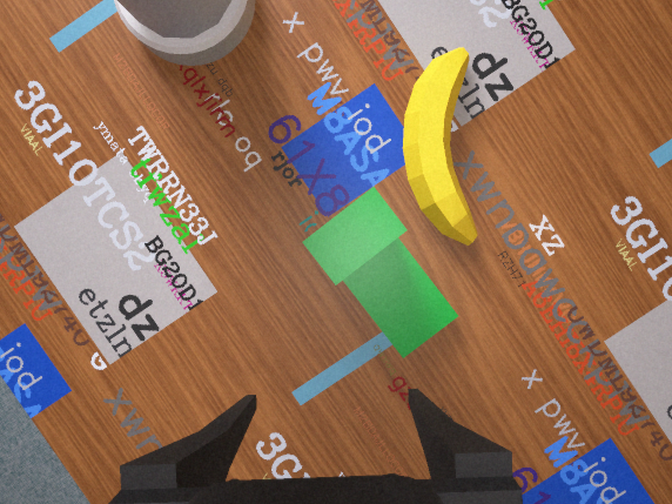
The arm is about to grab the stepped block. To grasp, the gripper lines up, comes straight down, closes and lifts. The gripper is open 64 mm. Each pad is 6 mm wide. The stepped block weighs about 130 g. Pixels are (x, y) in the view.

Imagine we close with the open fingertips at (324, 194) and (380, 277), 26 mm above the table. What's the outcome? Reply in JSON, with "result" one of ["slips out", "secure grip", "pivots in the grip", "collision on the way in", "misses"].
{"result": "secure grip"}
